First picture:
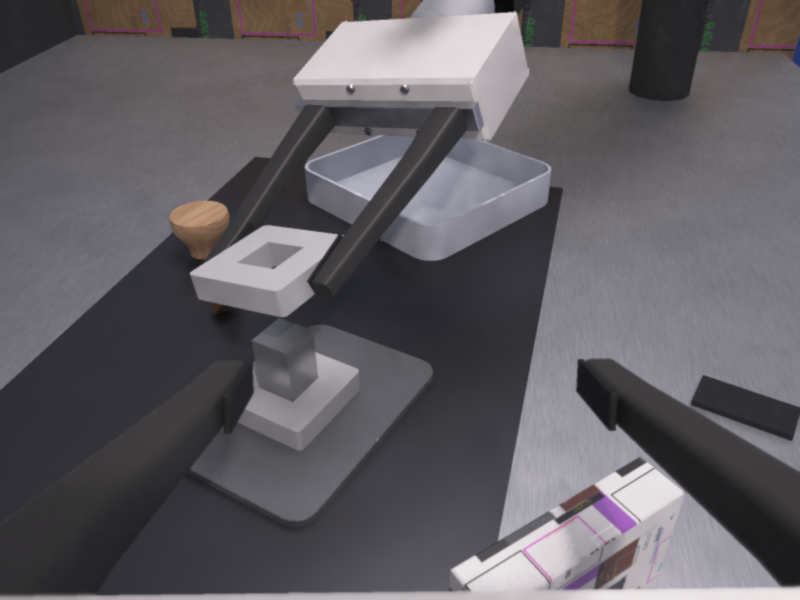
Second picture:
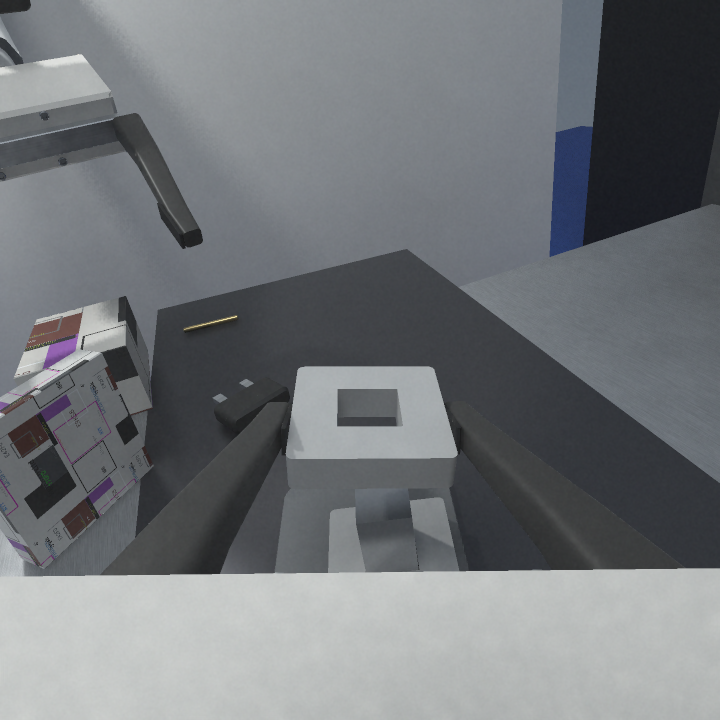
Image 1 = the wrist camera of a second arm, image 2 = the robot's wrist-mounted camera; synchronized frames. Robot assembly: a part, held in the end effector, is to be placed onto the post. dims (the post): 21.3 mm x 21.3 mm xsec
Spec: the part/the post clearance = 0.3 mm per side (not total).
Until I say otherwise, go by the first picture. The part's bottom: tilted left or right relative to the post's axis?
right
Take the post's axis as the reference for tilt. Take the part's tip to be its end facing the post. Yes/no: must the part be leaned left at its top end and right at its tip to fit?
no
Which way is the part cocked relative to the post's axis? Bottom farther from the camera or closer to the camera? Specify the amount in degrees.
closer, 6°
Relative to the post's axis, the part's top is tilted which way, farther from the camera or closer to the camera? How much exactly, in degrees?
farther, 6°
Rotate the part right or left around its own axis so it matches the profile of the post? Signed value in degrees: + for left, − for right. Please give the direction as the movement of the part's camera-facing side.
0
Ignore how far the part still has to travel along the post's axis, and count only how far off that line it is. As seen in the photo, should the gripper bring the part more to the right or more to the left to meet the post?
It should bring it more to the left.
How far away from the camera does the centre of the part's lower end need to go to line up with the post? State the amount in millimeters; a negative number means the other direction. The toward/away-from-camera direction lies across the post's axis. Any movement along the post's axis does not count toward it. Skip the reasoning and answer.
0.9
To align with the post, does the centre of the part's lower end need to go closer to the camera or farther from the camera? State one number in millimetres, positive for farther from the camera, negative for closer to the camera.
0.9
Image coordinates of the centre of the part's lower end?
(277, 279)
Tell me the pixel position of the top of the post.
(282, 335)
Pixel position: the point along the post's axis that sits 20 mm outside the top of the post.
(278, 301)
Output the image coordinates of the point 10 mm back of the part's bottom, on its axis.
(272, 260)
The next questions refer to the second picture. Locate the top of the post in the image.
(382, 499)
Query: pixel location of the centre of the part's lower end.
(367, 435)
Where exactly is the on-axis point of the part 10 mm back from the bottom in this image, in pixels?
(368, 413)
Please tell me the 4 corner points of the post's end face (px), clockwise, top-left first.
(354, 483), (406, 477), (412, 517), (355, 524)
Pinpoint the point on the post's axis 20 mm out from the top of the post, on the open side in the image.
(375, 461)
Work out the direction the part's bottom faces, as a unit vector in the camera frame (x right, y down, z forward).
[-0.01, 0.86, 0.52]
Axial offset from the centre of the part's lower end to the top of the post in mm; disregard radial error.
32.8 mm
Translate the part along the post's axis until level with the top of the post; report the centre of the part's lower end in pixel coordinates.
(378, 500)
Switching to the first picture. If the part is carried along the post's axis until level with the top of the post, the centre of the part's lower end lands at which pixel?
(284, 336)
